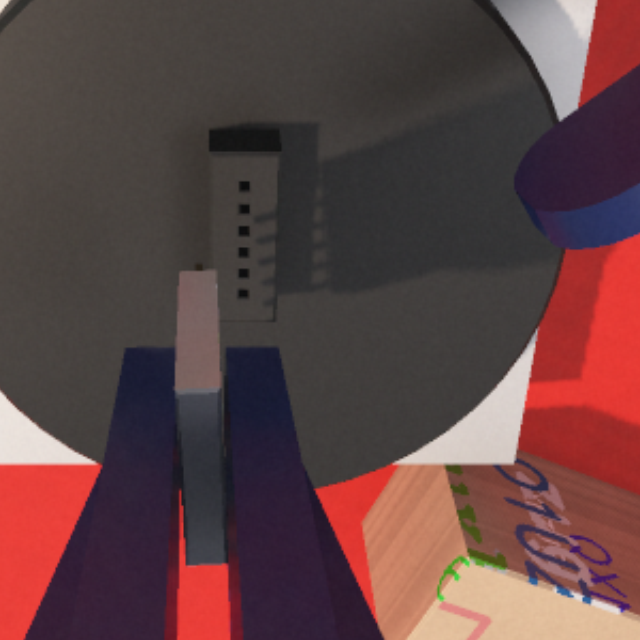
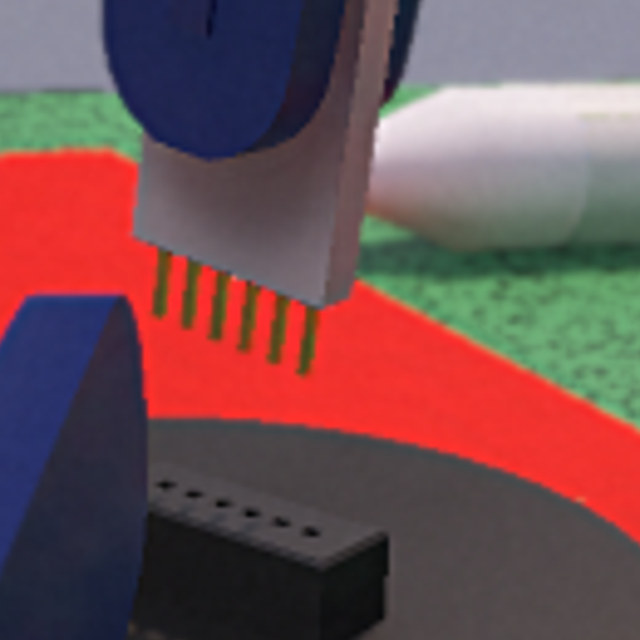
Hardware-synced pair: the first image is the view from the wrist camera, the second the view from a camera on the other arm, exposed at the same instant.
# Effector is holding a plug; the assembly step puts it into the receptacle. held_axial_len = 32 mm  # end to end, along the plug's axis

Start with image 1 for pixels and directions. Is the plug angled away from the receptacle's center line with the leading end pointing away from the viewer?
Yes

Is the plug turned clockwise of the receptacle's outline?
No.

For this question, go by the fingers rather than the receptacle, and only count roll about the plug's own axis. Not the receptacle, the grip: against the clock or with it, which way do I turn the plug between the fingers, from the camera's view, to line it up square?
with

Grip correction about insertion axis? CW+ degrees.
+2°

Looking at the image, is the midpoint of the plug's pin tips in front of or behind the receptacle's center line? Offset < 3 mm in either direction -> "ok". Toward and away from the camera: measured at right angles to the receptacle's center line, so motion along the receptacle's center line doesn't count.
Behind

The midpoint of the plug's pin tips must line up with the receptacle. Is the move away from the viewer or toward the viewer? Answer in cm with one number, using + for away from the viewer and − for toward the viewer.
-0.47

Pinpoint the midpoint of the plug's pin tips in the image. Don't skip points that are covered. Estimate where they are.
(201, 325)

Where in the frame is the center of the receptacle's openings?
(244, 242)

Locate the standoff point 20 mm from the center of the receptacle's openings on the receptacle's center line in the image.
(248, 337)

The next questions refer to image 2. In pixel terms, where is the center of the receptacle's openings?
(237, 507)

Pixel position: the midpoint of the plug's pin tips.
(229, 345)

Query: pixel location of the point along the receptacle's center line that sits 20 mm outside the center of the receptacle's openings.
(247, 221)

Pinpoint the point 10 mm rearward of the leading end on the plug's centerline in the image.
(247, 209)

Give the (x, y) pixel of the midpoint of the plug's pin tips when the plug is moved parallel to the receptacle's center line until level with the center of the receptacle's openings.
(225, 473)

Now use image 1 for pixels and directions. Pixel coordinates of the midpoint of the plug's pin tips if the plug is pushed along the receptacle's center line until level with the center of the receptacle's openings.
(202, 281)

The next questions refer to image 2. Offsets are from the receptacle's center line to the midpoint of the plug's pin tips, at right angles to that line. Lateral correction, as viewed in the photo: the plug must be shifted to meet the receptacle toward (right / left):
Right
